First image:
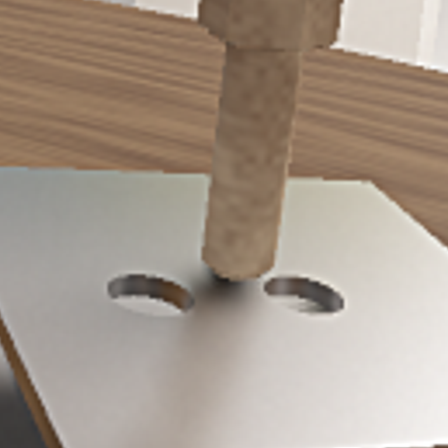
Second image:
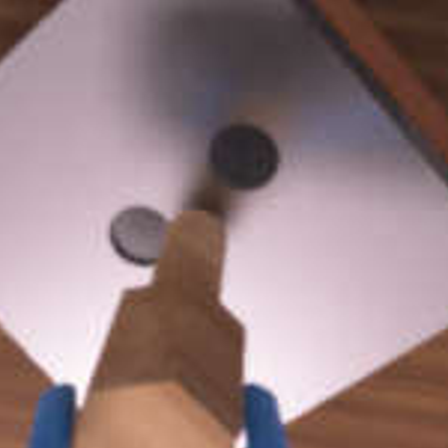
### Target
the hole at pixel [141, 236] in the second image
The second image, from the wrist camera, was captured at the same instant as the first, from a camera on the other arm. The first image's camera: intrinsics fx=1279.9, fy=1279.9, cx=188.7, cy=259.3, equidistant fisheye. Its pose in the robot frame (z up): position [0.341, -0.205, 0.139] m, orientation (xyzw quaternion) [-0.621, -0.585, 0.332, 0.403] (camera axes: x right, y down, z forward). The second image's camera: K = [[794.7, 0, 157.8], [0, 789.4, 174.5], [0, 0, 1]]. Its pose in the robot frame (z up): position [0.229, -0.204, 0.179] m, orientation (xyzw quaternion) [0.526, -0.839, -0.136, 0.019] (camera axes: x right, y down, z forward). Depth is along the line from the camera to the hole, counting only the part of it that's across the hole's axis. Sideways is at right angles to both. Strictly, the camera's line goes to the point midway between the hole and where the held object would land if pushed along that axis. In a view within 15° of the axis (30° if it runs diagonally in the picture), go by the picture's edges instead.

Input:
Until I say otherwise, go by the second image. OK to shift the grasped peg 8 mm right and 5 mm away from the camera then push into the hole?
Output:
Not yet. That move goes the wrong way. Tilt the grasped peg's back end 4° left and 3° away from the camera, pivoting on its tip. Shift the grasped peg 8 mm left and 5 mm away from the camera. Then slide it straight in.
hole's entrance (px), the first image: (304, 294)
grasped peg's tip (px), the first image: (236, 268)
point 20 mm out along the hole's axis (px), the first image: (340, 150)
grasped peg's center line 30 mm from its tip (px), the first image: (265, 42)
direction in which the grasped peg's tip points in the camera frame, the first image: [-0.10, 0.91, 0.40]
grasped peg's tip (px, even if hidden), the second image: (197, 235)
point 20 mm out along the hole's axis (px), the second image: (107, 296)
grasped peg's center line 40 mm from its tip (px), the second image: (165, 381)
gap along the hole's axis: 1 mm
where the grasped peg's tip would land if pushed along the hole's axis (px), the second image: (198, 232)
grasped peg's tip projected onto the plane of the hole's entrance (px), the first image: (235, 276)
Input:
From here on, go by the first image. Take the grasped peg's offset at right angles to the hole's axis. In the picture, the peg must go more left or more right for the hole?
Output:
More right
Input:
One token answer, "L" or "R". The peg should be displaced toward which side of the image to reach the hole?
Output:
R
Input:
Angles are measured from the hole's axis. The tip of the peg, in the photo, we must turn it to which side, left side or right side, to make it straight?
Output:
left
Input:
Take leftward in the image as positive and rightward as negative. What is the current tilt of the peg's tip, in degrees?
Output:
-5°
